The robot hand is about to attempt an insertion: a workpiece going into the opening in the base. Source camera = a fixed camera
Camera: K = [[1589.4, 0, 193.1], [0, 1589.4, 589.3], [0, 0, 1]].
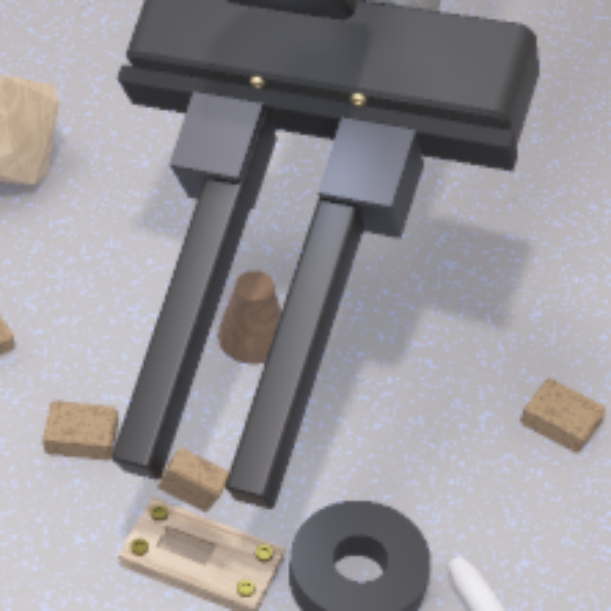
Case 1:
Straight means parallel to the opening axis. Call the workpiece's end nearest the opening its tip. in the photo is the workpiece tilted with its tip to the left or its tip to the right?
left
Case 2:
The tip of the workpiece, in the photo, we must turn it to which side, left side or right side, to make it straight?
right
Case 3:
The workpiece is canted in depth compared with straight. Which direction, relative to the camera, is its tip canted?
Away from the camera
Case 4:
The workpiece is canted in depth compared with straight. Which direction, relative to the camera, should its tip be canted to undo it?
Toward the camera
